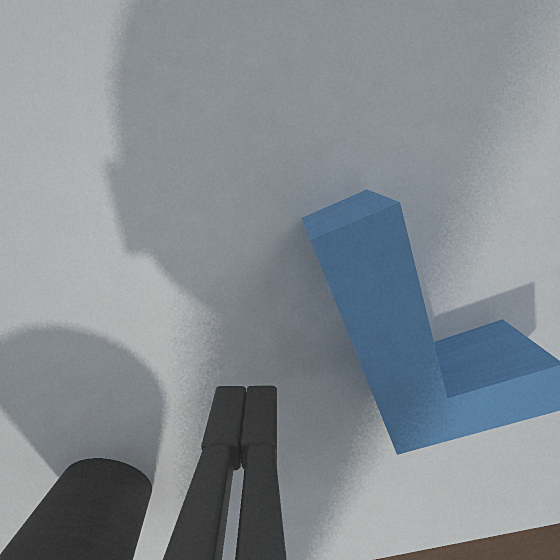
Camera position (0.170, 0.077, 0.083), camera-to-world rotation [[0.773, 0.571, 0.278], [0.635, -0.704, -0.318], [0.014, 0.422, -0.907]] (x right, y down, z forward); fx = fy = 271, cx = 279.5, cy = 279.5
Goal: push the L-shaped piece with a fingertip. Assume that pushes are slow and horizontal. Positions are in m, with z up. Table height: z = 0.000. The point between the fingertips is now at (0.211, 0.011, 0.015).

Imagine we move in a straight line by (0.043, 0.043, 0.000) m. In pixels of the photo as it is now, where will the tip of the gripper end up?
(422, 382)

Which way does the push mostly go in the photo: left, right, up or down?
right

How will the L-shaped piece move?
It slides, and turns counterclockwise by about 30° (seen from above).

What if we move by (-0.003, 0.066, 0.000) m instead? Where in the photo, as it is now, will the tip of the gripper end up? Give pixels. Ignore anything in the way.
(382, 253)

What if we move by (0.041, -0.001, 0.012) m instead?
(336, 480)

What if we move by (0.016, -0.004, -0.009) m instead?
(274, 402)
